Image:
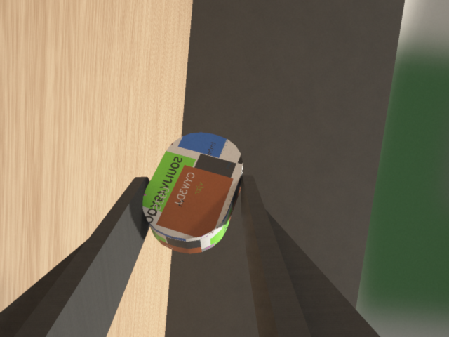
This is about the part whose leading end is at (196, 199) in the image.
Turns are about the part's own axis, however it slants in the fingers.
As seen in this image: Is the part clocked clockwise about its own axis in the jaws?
Yes

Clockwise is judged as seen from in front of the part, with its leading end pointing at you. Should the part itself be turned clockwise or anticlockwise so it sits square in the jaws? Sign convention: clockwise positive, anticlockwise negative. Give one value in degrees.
+19.8

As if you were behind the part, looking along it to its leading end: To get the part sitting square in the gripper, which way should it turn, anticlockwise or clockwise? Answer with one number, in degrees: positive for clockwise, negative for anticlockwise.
-19.8

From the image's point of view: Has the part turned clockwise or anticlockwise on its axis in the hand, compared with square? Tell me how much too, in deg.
Clockwise, 19.8 degrees
